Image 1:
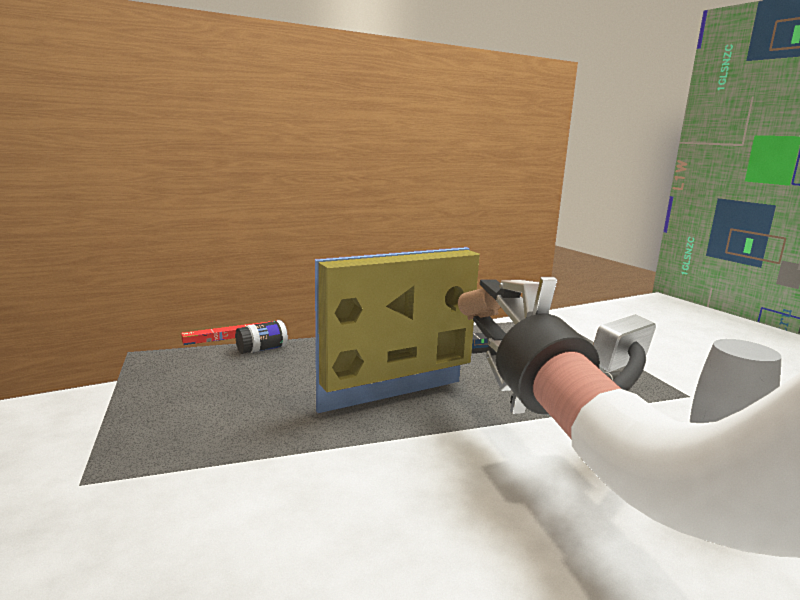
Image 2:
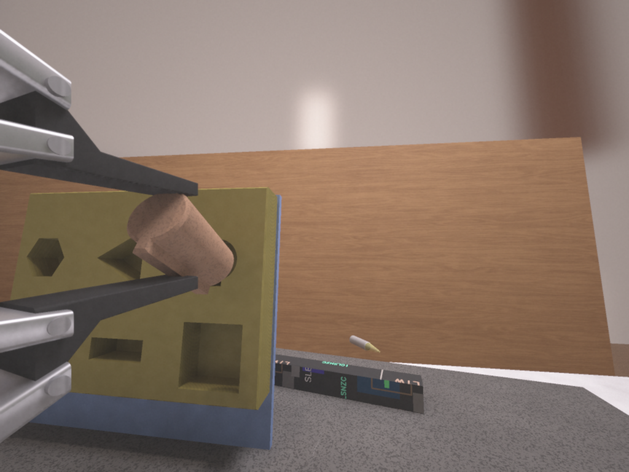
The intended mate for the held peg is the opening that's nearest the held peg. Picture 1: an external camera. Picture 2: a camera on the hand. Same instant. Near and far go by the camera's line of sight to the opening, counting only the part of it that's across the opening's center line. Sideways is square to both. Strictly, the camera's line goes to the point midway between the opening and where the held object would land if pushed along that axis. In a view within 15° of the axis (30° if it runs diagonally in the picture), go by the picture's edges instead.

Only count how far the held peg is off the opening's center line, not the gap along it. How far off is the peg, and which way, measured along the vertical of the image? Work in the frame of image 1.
1.0 mm toward the bottom
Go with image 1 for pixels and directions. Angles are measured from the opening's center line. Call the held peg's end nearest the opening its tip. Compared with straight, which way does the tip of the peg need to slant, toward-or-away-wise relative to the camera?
Toward the camera
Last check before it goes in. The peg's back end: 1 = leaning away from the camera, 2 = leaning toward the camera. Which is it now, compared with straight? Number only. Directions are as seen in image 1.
2
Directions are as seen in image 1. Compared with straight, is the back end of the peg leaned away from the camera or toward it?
Toward the camera
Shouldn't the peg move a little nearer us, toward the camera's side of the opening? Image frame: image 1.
Yes
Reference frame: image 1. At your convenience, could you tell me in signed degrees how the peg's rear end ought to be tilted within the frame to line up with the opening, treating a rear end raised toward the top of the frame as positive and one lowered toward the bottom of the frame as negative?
-21°
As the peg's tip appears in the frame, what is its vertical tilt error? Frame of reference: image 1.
Tip tilted down
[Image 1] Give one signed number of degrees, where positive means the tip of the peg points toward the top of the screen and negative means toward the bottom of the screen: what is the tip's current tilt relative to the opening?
-21
